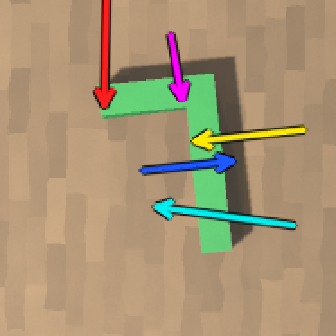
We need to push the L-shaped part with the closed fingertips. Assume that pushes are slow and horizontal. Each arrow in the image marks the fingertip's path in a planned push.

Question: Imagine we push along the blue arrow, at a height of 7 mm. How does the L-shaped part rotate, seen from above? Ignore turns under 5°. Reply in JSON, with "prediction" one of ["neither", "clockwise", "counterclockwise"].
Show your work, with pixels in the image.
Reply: The push goes from (143, 170) to (231, 161).
In the image, it goes mostly right.
The center of mass is at (186, 142).
The push's line passes below the center of mass.
Pushing right, below the center of mass, turns it counterclockwise.
Answer: {"prediction": "counterclockwise"}
